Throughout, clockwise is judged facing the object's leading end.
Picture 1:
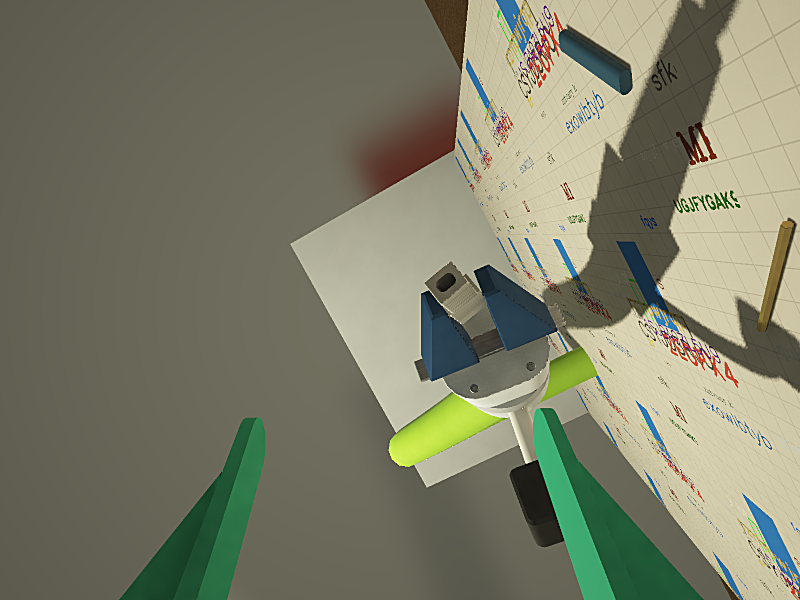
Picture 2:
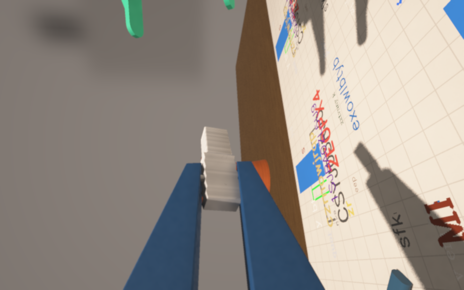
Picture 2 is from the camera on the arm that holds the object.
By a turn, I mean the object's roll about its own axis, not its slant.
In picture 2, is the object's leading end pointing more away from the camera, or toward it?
Away

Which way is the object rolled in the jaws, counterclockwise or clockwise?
Counterclockwise

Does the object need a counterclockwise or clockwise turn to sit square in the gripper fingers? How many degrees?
Clockwise, 16°
